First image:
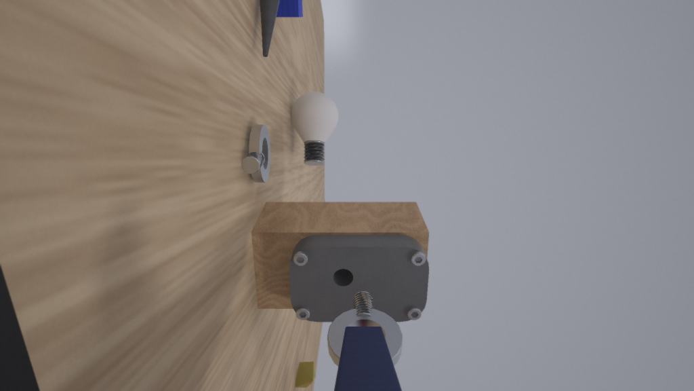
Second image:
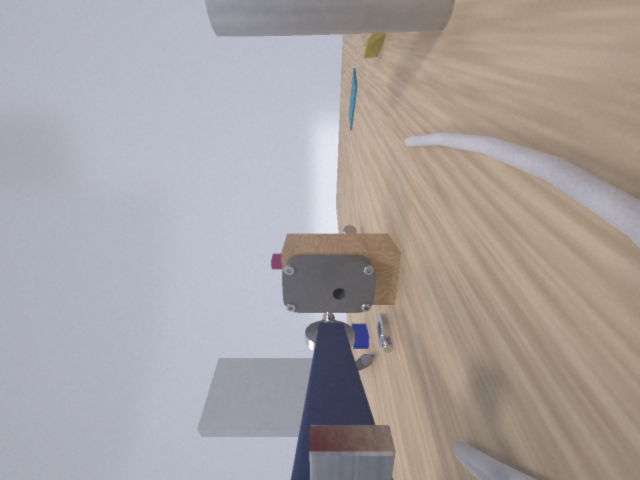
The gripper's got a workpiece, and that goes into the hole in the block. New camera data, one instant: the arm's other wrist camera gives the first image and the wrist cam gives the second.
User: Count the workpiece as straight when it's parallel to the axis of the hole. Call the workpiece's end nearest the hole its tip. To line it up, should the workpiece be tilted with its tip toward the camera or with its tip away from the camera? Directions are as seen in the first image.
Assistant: Tilt it 10° with its tip away from the camera.
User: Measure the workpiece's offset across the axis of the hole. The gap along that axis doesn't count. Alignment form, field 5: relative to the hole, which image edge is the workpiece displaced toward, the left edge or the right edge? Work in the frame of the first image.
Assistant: Right edge
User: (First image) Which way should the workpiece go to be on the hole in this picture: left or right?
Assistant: left
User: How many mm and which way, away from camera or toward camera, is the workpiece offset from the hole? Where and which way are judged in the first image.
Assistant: 3 mm toward the camera.
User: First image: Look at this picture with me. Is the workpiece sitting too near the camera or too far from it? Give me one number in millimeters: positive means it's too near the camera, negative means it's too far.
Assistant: +3 mm
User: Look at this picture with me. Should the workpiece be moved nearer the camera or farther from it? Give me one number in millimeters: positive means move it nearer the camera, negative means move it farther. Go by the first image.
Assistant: -3 mm
